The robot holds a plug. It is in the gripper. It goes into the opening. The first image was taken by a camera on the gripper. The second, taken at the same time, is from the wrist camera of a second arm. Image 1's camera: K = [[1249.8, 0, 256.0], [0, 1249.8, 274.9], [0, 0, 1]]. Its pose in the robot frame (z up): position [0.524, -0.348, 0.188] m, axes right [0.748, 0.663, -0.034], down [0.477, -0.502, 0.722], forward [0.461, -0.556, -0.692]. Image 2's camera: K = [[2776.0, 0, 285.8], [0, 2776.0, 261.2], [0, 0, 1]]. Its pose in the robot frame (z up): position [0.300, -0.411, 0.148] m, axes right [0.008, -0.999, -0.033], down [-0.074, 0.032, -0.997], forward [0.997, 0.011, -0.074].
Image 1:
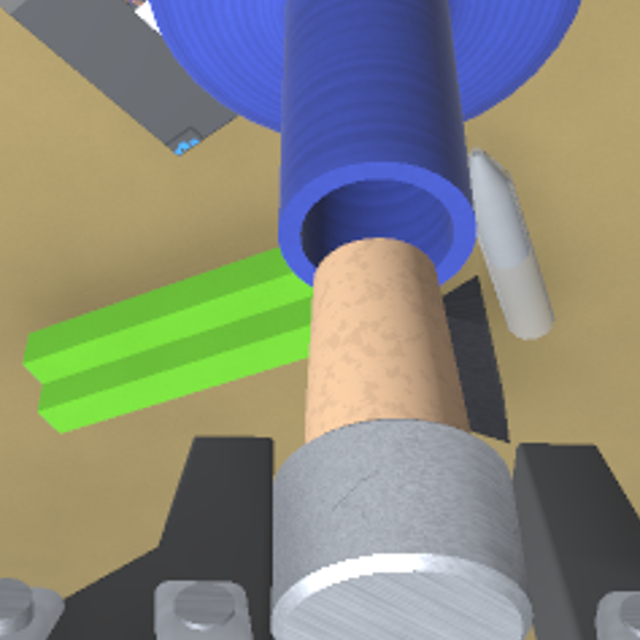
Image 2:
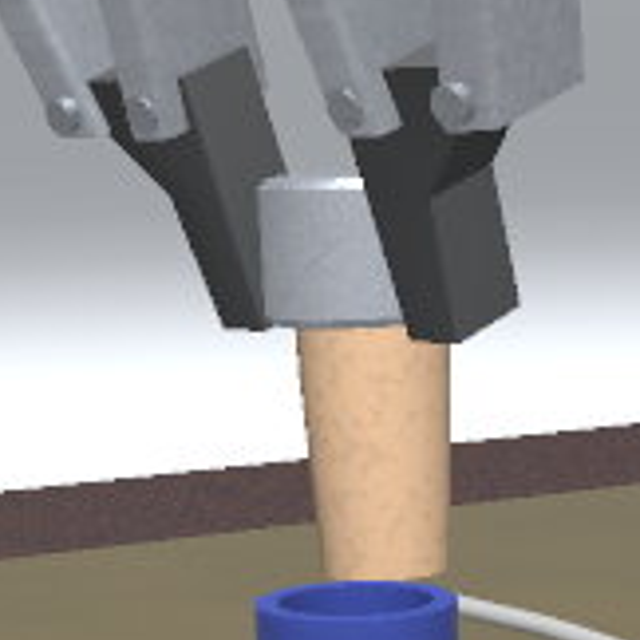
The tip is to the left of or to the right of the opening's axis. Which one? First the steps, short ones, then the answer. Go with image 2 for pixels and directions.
Tip at x=386, y=569, opening at x=355, y=600
Gap along the axis ≈ 2.7 mm
Pushed straight in, it lands at x=387, y=593
Its miss has a component of 31.4 px to the right
Scale that way ≈ 9.23 px/mm
Offset = 31.4 / 9.23 = 3.4 mm
So: Right

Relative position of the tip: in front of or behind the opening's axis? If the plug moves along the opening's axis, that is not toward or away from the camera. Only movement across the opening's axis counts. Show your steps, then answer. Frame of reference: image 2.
Image 2: tip at x=386, y=569, opening at x=355, y=600
Image 1: tip at x=375, y=282, opening at x=376, y=236
Let g be the gap along the axis, d the offset away from image 2's camera, and s the offset to the right in image 2
s ≈ 3.4 mm
In image 2 it looks 3.3 mm out along the axis: 0.98 g + 0.19 d = 3.3
In image 1 it looks -0.4 mm across the axis (right is positive): 0.66 d - 0.75 s = -0.4
Solving: g = 2.7 mm, d = 3.3 mm
So: Behind
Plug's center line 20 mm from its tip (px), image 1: x=386, y=424
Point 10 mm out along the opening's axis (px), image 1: x=379, y=302
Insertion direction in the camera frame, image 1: [0.03, -0.72, 0.69]
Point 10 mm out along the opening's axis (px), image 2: x=353, y=508
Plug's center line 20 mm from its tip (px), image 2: x=375, y=386
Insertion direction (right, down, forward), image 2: [0.03, 1.00, 0.07]
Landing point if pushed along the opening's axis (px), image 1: x=374, y=265

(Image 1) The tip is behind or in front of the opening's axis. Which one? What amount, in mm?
Behind, 4.7 mm

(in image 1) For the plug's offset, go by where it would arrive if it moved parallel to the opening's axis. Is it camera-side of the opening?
No.

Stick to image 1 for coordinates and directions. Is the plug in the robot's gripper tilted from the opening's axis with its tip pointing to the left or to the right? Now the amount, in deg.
Left, 1°

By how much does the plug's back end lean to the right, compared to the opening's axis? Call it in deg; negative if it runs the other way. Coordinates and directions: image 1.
1
